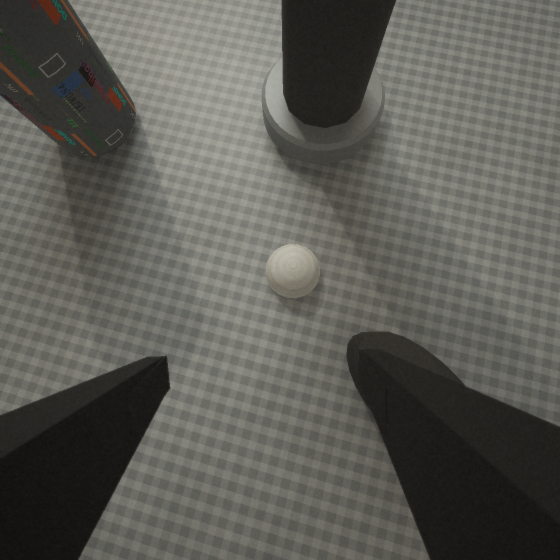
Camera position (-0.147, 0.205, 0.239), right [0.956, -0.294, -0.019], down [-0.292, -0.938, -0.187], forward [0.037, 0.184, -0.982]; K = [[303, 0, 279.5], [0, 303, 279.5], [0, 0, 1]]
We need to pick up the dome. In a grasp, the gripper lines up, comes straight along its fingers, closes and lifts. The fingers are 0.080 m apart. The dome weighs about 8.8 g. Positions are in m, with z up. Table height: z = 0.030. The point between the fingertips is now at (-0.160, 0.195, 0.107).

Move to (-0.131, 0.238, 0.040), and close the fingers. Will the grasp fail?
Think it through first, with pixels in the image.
Open fingertips: (233, 284) and (353, 280)
Their height above the table: 0.010 m
Way in: clear.
The fingers overlap it by 0.006 m from their tips.
They meet a corner or a slope.
That's too steep for friction to hold.
Answer: Yes.
